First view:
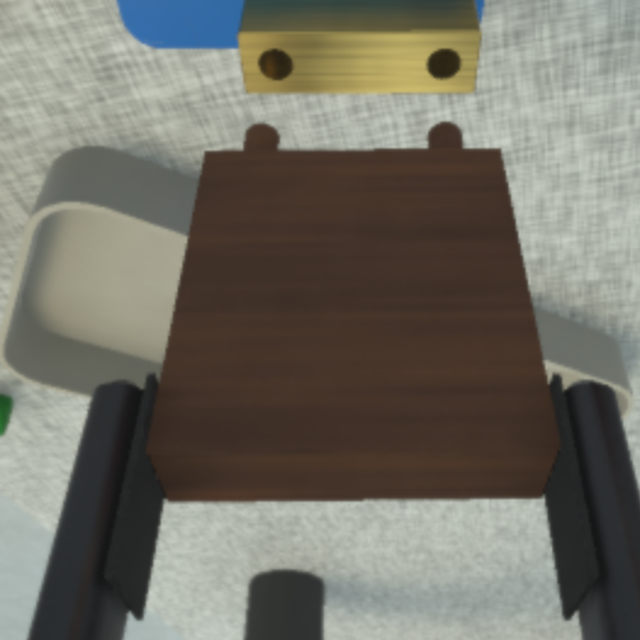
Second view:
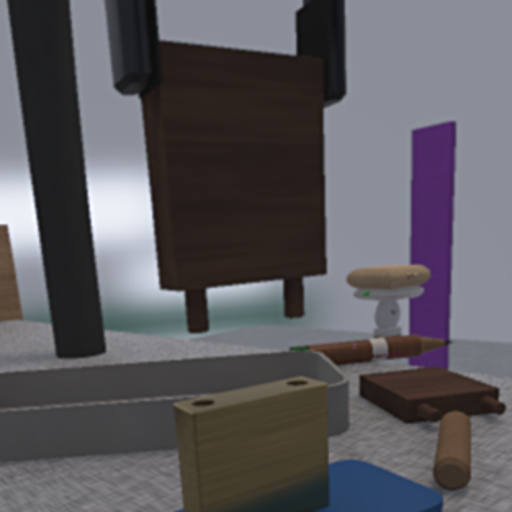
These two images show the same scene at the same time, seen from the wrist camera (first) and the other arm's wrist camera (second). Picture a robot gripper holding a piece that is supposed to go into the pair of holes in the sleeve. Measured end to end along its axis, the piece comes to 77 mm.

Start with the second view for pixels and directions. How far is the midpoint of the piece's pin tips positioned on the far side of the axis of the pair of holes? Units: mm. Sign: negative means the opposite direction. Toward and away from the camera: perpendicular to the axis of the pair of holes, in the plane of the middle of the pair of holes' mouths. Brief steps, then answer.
The second view: tip at (248, 324), pair of holes at (252, 392)
The first view: tip at (353, 135), pair of holes at (359, 64)
Let g be the gap along the axis, d the offset away from the second view's camera, and s the offset to the right in the second view
s ≈ 0.1 mm
In the second view it looks 22.1 mm out along the axis: 0.97 g + 0.25 d = 22.1
In the first view it looks 13.3 mm out along the axis: 0.53 g + 0.73 d - 0.44 s = 13.3
Solving: g = 22.2 mm, d = 2.1 mm
Final answer: 2.1
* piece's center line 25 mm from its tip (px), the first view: (353, 219)
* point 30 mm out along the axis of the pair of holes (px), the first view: (359, 151)
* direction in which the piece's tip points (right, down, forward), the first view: [-0.01, -0.77, 0.64]
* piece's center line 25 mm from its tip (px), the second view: (244, 244)
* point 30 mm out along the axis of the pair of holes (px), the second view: (247, 300)
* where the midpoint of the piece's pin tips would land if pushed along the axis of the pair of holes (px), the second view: (252, 390)
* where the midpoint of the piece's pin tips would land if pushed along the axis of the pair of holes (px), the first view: (354, 72)

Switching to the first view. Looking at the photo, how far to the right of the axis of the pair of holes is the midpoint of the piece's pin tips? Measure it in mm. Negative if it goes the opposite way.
-1.3

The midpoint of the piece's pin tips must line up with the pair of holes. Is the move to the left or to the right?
right
